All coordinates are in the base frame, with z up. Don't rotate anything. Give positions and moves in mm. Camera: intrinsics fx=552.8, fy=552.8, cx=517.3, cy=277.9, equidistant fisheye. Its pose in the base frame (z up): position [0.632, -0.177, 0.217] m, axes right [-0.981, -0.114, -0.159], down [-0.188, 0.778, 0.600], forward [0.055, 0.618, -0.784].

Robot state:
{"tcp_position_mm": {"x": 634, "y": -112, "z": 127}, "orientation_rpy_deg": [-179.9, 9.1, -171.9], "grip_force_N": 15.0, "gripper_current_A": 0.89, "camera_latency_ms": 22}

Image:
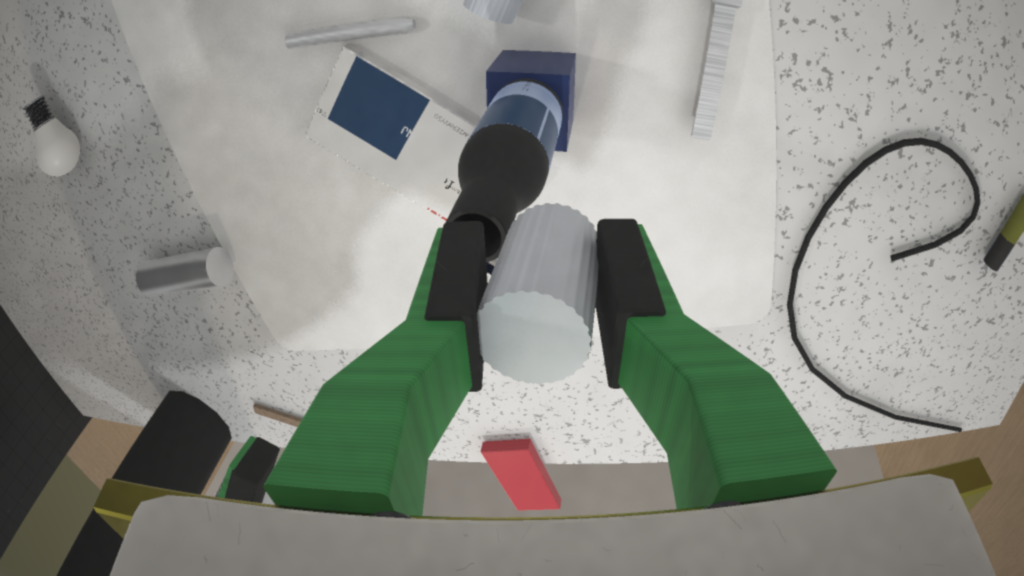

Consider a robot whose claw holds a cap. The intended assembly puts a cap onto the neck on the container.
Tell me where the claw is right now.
{"x": 634, "y": -112, "z": 127}
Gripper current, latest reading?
0.89 A
